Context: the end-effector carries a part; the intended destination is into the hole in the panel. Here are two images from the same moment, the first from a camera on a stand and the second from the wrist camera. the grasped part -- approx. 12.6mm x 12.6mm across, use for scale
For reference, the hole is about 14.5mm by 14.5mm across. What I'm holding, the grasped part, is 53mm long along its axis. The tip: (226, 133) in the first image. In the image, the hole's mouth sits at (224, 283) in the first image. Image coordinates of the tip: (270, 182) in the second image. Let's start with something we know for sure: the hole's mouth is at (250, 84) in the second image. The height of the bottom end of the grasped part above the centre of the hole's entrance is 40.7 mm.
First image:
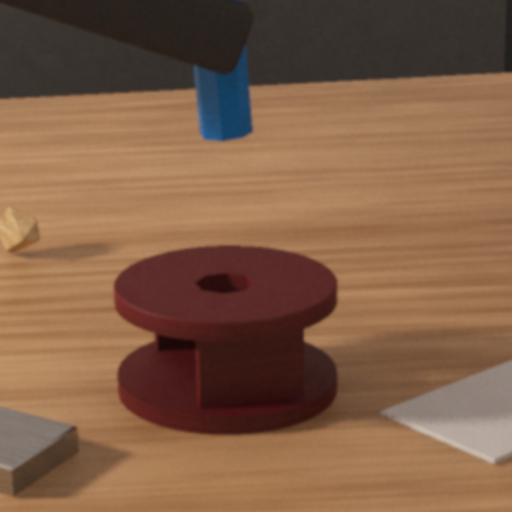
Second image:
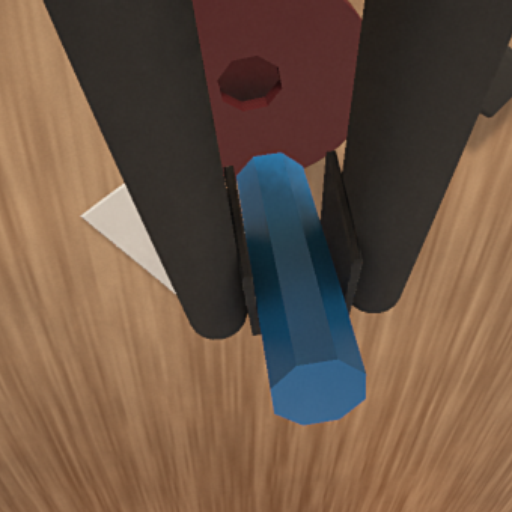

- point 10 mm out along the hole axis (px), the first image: (223, 247)
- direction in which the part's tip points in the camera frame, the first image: [0.12, 0.93, 0.34]
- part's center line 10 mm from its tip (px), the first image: (222, 95)
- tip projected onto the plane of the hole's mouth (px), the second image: (248, 88)
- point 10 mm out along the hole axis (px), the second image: (254, 102)
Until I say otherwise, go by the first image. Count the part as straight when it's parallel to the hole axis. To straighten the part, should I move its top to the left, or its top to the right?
Top to the right
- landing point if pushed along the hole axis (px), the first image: (229, 283)
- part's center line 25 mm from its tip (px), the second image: (289, 262)
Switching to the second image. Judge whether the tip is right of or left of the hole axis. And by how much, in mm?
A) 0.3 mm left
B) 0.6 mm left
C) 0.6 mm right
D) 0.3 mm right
B
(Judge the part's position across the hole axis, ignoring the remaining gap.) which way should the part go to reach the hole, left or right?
right
